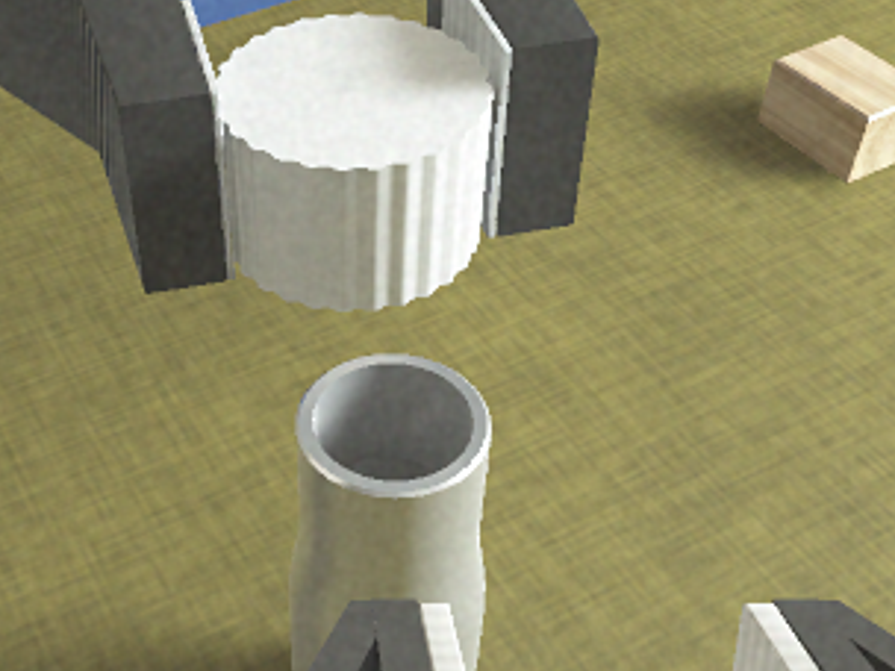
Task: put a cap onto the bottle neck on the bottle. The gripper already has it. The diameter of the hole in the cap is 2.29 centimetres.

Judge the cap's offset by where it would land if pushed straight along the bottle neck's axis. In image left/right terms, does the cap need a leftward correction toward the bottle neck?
No
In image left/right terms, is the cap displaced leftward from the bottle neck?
Yes
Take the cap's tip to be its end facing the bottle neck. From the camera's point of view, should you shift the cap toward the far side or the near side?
The near side
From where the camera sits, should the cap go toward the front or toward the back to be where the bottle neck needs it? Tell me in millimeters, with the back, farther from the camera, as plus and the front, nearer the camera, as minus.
-10.3 mm
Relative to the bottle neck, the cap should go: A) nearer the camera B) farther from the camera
A
